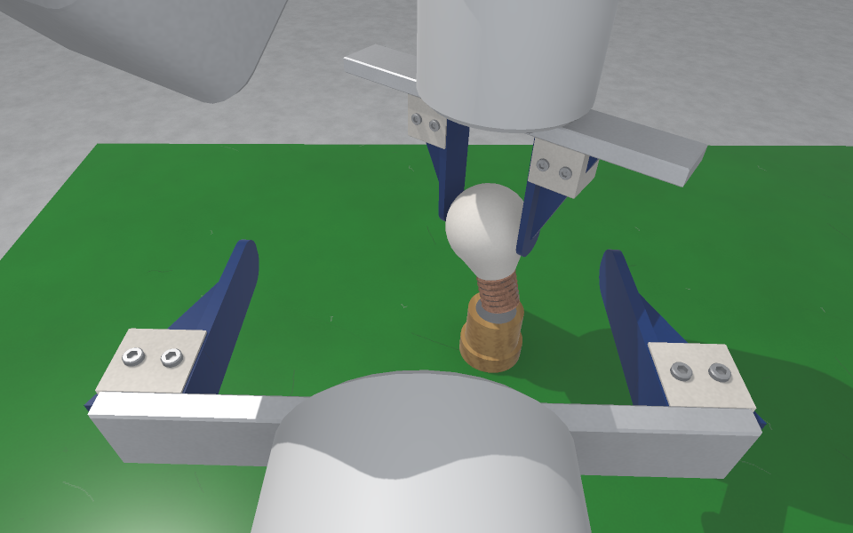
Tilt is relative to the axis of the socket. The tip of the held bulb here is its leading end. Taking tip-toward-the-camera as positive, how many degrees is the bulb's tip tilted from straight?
8.6 degrees
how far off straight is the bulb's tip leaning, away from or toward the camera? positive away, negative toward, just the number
-8.6°
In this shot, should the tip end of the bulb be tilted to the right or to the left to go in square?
It should be tilted to the left.
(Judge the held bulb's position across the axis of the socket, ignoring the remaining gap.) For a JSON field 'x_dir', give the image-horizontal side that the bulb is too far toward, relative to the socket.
right
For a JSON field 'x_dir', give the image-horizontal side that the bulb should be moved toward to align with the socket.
left
